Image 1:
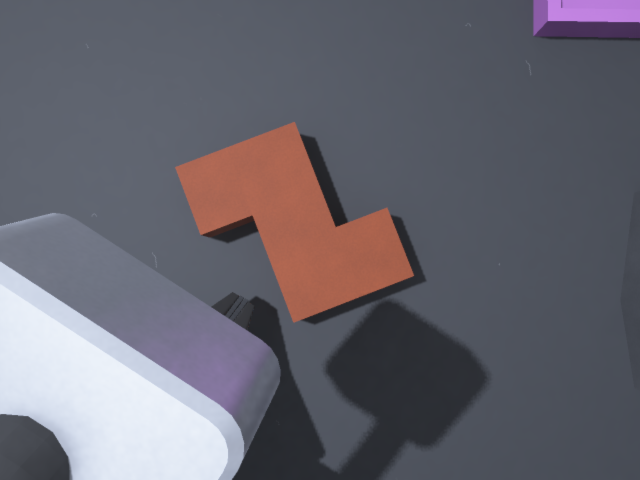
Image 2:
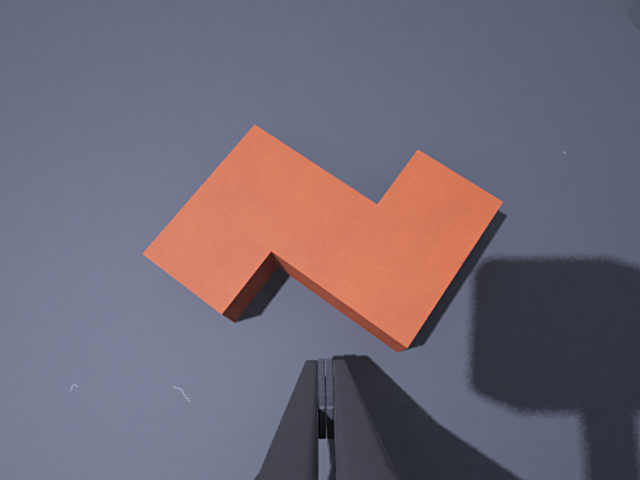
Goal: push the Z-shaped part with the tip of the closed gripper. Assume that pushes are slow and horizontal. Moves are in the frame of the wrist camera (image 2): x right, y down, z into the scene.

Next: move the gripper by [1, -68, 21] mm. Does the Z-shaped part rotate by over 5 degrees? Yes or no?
Yes
